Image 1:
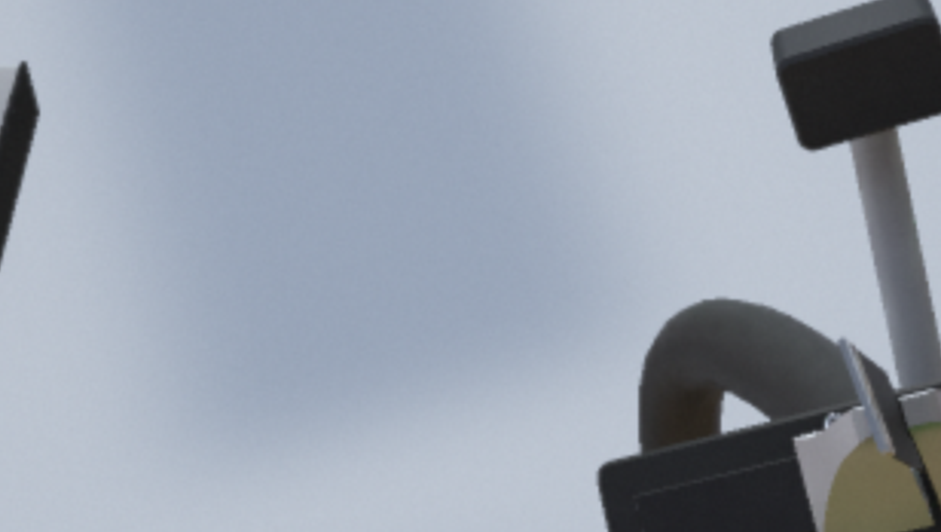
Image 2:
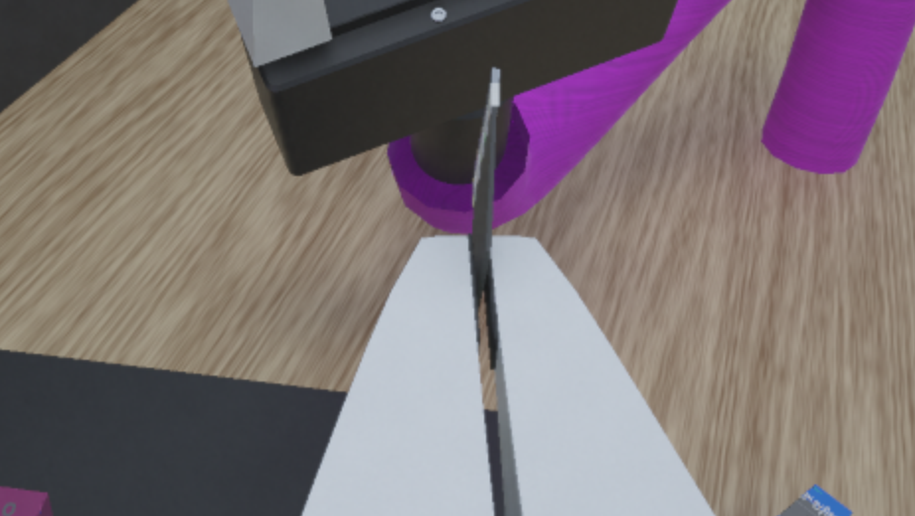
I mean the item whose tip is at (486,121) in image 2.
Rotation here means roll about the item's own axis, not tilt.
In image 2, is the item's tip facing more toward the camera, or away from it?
away
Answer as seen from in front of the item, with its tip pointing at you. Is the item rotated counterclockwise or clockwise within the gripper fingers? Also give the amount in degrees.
counterclockwise, 5°
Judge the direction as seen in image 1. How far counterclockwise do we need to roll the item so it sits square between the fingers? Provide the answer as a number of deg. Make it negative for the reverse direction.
-5
